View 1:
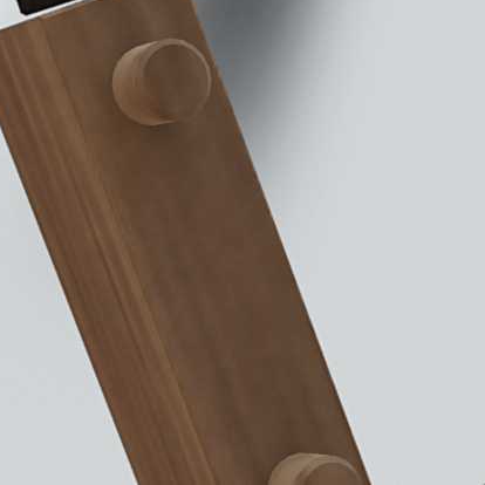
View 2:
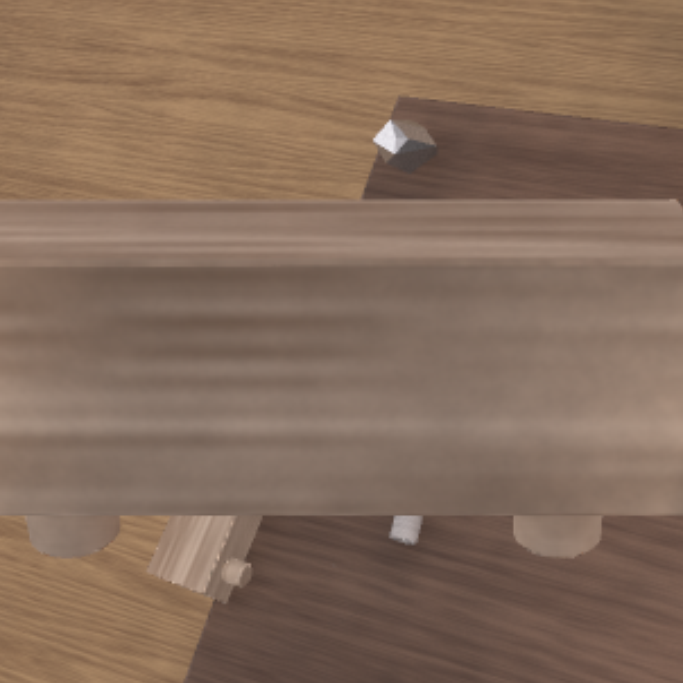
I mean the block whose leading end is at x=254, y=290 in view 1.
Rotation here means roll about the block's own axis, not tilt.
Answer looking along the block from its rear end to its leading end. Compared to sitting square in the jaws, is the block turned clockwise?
Yes
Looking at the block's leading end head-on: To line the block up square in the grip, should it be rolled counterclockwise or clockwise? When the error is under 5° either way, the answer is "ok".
ok
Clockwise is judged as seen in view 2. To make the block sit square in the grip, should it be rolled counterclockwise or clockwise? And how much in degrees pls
2° counterclockwise
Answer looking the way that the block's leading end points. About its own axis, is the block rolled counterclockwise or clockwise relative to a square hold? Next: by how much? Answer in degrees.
2° clockwise
